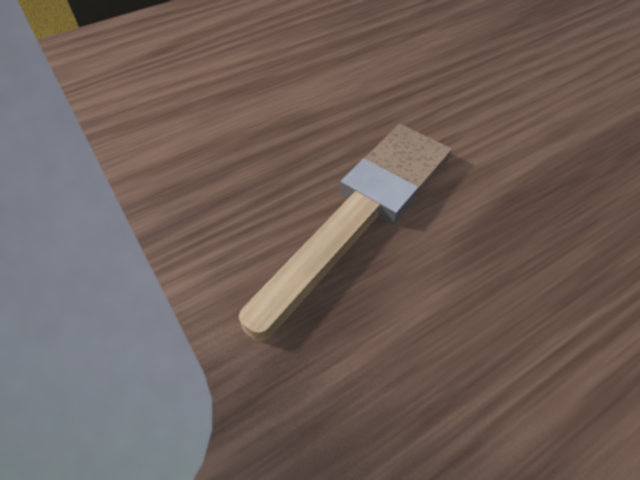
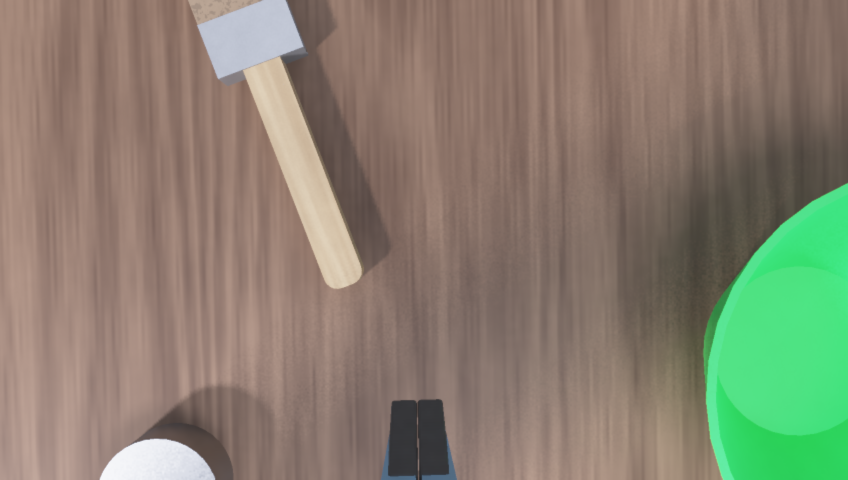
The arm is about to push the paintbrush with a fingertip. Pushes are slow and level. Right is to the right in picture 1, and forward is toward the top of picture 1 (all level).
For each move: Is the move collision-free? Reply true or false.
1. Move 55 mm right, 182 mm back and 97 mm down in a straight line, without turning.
false
